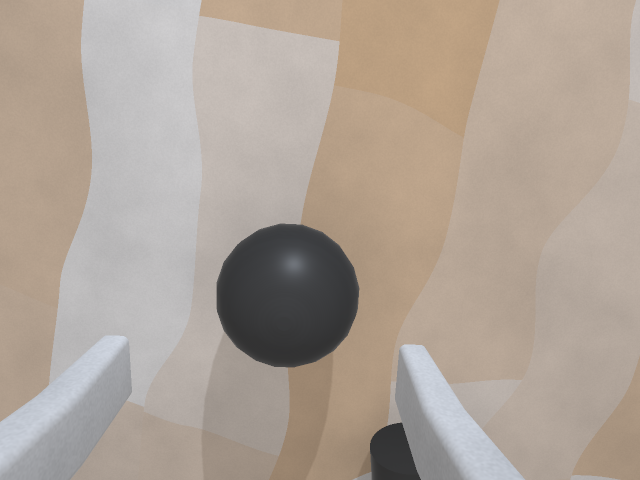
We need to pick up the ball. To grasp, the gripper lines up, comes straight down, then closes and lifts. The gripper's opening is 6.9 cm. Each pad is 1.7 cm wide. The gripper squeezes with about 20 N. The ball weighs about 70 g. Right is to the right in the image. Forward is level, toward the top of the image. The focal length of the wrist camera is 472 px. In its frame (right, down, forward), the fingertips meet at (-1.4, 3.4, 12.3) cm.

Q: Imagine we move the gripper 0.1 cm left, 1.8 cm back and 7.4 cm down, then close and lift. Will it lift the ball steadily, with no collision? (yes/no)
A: yes
